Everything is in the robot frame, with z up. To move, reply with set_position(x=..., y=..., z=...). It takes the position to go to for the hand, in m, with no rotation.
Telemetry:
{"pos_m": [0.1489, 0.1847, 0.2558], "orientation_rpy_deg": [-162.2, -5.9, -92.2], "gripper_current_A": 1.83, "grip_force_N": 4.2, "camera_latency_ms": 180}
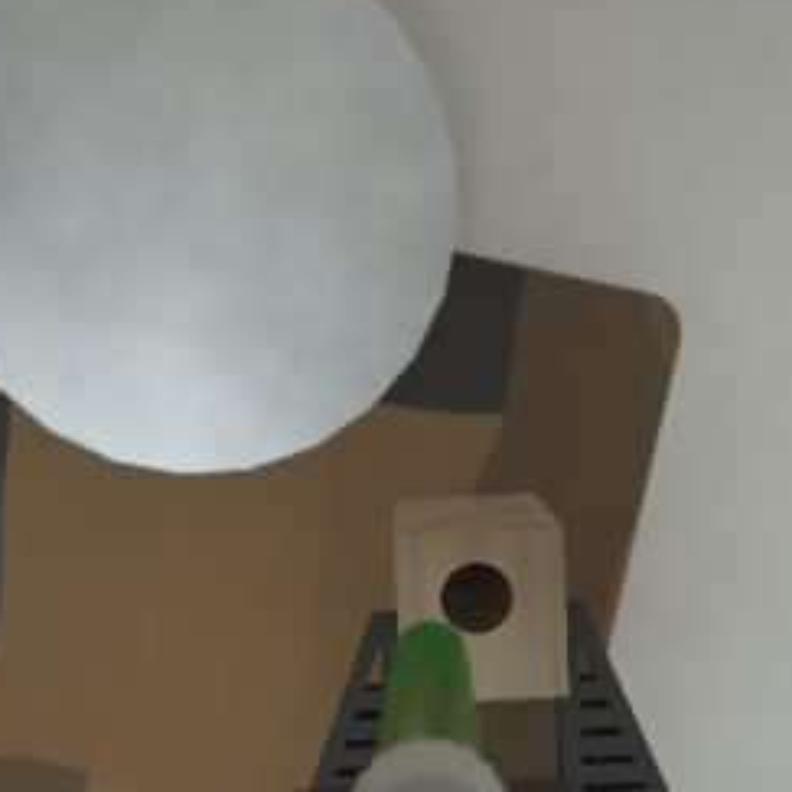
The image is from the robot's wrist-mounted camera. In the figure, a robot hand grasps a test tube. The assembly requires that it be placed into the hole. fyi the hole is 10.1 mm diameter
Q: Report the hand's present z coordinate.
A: 0.2558
